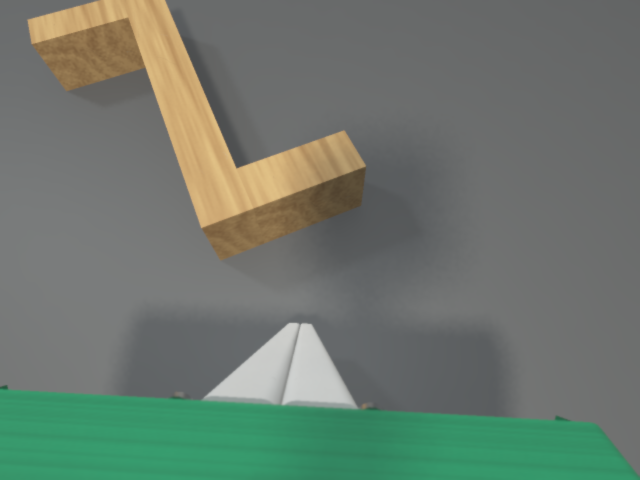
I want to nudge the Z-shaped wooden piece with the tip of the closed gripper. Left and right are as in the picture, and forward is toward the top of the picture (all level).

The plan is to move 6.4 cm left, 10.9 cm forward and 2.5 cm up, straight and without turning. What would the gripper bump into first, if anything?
The Z-shaped wooden piece
